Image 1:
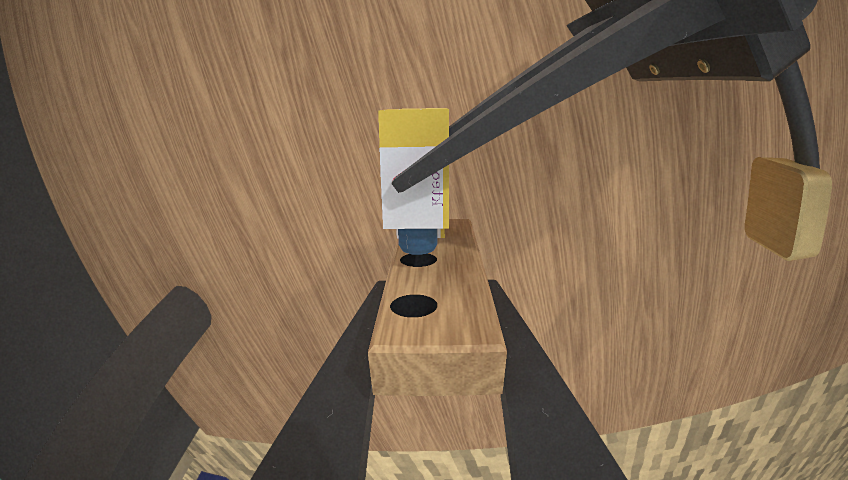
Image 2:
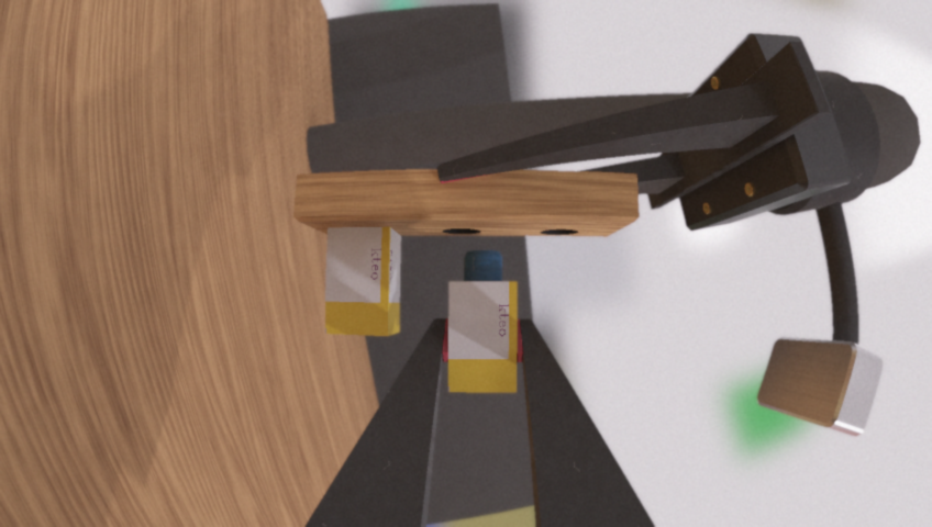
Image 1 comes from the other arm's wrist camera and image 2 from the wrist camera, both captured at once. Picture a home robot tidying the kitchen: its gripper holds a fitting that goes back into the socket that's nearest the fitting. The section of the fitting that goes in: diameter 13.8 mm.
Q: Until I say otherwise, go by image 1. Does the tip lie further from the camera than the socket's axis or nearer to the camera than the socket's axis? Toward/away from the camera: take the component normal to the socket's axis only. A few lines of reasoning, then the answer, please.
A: Image 1: tip at [418, 248], socket at [418, 259]
Image 2: tip at [483, 252], socket at [461, 231]
Let g be the gap along the axis, d the offset away from image 1's camera, and s the offset to the right in image 1
s ≈ 0.0 mm
In image 1 it looks 4.0 mm out along the axis: 0.92 g + 0.38 d = 4.0
In image 2 it looks 7.9 mm across the axis (right is positive): -0.99 d - 0.1 s = 7.9
Solving: g = 7.6 mm, d = -8.0 mm
=> nearer
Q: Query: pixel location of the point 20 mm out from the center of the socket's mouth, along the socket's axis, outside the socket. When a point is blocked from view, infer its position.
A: [417, 208]
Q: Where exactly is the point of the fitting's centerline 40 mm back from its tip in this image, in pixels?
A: [415, 134]
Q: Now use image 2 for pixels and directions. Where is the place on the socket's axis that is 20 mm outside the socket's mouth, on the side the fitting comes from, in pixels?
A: [461, 286]
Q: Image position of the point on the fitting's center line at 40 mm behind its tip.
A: [482, 363]
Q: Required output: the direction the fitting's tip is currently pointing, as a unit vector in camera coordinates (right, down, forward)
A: [0.01, -1.00, 0.08]
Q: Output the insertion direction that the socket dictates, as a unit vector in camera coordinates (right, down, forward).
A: [0.01, -1.00, 0.08]
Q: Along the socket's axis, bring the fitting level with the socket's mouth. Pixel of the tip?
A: [483, 231]
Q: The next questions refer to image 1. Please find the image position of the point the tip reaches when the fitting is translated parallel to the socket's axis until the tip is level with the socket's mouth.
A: [418, 267]
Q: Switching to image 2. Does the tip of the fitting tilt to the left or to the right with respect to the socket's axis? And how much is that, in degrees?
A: 0 deg
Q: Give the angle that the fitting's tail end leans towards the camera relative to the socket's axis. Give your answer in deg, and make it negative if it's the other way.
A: 0
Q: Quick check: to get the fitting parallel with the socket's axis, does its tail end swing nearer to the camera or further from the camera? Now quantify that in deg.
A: 0 deg
